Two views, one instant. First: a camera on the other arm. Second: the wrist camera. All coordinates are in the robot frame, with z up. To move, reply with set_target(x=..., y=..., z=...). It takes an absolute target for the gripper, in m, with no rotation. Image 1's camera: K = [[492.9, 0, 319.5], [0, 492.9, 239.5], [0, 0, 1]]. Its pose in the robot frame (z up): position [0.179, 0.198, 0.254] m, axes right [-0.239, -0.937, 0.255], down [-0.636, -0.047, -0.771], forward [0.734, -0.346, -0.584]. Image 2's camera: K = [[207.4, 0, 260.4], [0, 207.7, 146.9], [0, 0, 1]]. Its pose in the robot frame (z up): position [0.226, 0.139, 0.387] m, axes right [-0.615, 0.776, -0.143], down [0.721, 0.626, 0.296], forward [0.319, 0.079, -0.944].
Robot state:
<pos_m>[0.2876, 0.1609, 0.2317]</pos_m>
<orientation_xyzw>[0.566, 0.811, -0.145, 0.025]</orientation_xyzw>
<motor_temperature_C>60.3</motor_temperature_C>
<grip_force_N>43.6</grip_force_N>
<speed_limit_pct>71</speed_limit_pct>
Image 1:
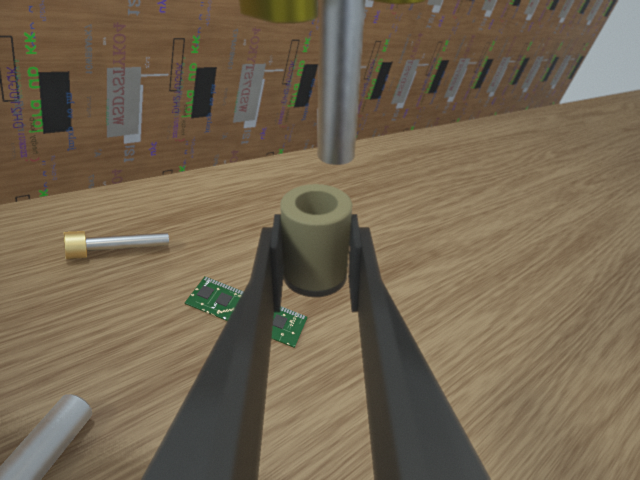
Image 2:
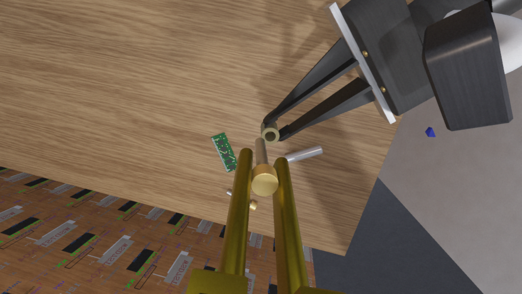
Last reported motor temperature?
60.3 C

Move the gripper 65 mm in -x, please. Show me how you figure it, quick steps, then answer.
Now at [0.2876, 0.1609, 0.2317]
Move by [-0.0650, 0.0000, 0.0000]
x: 0.2876 - 0.0650 = 0.2226
y: 0.1609 + 0.0000 = 0.1609
z: 0.2317 + 0.0000 = 0.2317
=> set_target(x=0.2226, y=0.1609, z=0.2317)

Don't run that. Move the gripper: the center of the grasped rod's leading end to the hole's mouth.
set_target(x=0.2793, y=0.1658, z=0.2220)
